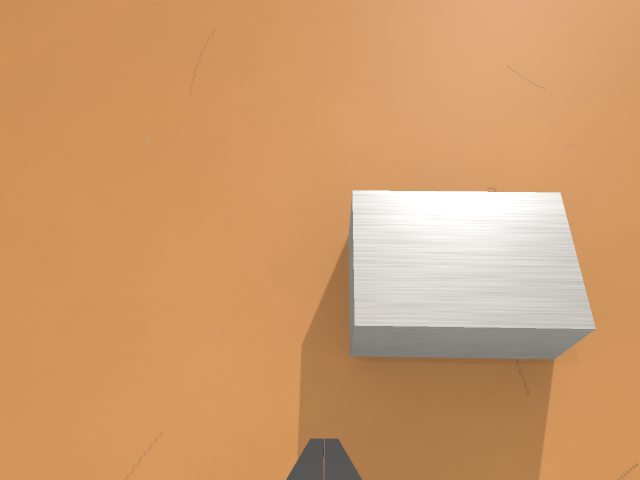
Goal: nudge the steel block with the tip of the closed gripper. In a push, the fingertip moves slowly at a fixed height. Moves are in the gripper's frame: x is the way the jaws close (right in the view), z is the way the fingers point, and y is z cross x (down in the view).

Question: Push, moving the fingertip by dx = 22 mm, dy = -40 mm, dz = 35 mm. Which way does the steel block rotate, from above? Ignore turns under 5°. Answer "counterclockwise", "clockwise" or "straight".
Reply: clockwise
